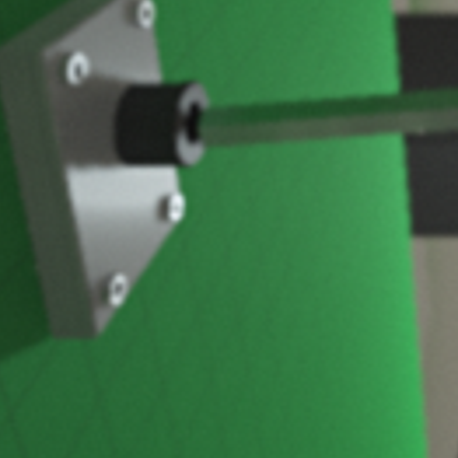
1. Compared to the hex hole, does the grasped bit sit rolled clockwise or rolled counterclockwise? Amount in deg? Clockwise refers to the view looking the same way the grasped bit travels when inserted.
Unclear from this view: probably between 28° clockwise and 8° counterclockwise. I'd look again from closer, or from another side.
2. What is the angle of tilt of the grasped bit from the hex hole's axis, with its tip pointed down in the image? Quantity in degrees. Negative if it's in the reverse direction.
4
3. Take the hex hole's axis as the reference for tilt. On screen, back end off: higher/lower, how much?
Higher, 4°
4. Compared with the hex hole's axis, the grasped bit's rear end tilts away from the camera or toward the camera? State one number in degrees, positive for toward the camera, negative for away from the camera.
2
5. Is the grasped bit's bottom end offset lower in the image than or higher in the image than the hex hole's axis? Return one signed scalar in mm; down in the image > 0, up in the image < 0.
1
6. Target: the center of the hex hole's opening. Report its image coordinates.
[193, 123]
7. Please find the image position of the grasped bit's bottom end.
[205, 127]
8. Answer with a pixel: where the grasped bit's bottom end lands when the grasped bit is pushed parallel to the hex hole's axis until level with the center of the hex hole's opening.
[190, 128]
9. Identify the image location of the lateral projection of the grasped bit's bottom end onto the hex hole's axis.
[208, 123]
